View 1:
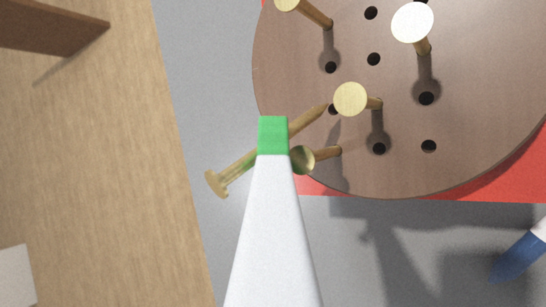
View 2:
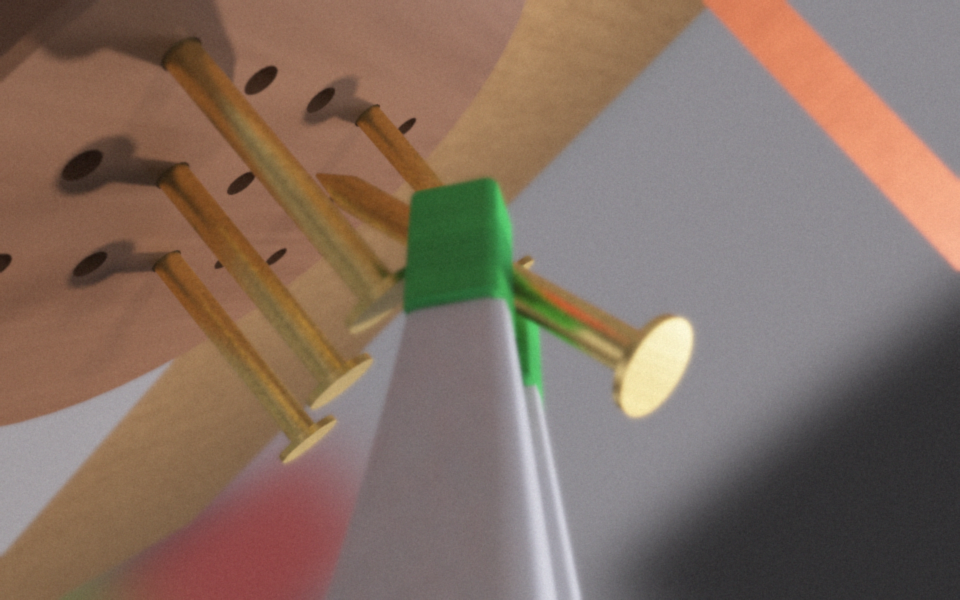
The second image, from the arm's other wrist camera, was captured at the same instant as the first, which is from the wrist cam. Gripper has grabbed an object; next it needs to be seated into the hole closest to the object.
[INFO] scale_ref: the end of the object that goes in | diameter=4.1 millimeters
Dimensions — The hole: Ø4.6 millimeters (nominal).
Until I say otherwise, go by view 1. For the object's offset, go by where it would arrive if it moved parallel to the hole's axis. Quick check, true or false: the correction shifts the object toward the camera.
False
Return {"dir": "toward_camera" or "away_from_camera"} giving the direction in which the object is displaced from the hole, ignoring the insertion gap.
{"dir": "toward_camera"}
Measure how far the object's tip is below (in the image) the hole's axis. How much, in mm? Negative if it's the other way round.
-2
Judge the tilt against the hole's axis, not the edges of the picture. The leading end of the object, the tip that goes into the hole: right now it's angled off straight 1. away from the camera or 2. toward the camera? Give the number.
2
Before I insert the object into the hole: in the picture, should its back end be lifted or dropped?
Lifted
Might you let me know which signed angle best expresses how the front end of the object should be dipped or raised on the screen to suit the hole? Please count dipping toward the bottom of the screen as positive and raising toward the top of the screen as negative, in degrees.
+30°
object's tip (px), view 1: [328, 103]
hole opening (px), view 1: [333, 109]
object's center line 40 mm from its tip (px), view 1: [239, 167]
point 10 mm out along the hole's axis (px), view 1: [323, 108]
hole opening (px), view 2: [261, 80]
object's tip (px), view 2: [317, 175]
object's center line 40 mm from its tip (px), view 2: [579, 323]
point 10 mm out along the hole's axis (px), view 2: [315, 145]
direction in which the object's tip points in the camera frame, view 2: [-0.68, -0.40, 0.62]
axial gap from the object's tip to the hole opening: 12 mm
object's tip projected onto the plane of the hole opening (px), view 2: [252, 97]
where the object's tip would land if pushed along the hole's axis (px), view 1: [339, 105]
